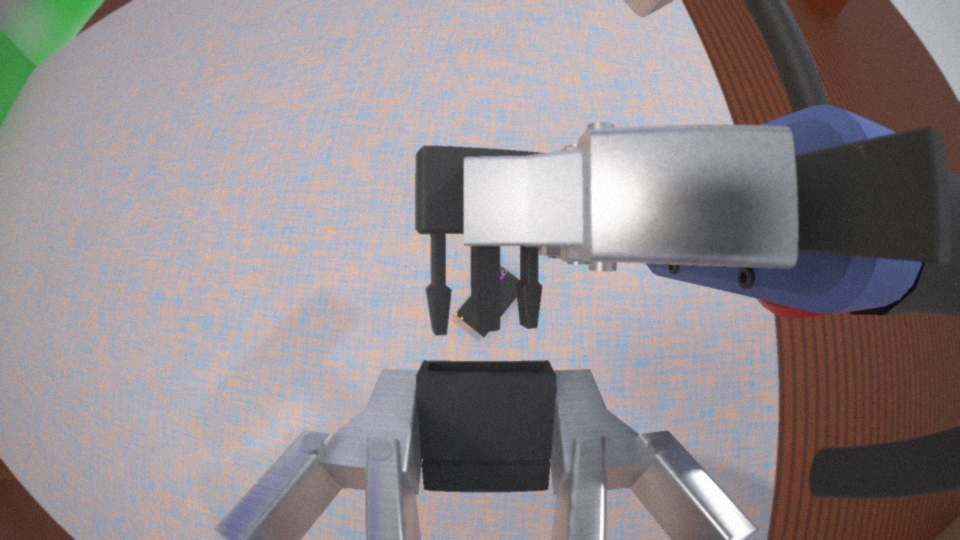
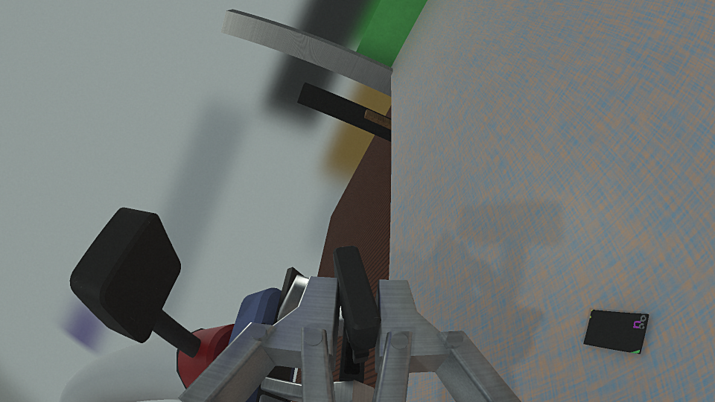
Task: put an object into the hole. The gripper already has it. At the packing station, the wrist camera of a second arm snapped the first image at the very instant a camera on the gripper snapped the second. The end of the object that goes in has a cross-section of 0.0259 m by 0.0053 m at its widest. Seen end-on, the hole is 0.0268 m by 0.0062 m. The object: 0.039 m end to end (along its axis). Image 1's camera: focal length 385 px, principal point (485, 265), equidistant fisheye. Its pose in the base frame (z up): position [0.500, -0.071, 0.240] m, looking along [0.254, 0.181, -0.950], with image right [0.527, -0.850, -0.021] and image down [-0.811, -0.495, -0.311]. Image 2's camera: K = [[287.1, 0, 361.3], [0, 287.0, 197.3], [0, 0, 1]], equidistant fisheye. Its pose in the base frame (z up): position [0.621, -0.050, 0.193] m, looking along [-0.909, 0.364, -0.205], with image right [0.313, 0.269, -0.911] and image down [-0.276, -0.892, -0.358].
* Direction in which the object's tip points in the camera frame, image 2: [-0.03, 0.78, 0.62]
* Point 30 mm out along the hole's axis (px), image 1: (486, 234)
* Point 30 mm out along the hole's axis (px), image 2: (354, 312)
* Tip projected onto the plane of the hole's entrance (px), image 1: (485, 367)
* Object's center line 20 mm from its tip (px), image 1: (485, 238)
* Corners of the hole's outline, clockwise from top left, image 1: (429, 362), (542, 362), (546, 371), (425, 371)
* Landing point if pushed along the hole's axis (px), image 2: (353, 344)
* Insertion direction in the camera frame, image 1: [0.00, 1.00, 0.07]
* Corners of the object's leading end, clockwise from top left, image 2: (341, 313), (353, 311), (367, 361), (354, 364)
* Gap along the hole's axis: 8.9 mm
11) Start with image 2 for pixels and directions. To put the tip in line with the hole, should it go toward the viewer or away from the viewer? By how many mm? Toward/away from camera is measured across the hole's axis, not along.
0.2 mm toward
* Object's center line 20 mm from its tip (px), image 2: (354, 313)
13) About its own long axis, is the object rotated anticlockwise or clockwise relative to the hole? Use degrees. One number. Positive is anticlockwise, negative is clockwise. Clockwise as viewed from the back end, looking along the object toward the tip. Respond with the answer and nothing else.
17
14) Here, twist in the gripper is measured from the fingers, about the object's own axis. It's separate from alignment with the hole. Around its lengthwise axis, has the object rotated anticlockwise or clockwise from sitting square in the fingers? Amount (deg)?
15 degrees anticlockwise
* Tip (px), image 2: (353, 336)
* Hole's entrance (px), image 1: (486, 367)
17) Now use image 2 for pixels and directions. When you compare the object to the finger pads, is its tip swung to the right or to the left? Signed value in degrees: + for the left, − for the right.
0
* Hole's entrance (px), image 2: (353, 345)
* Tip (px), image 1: (485, 329)
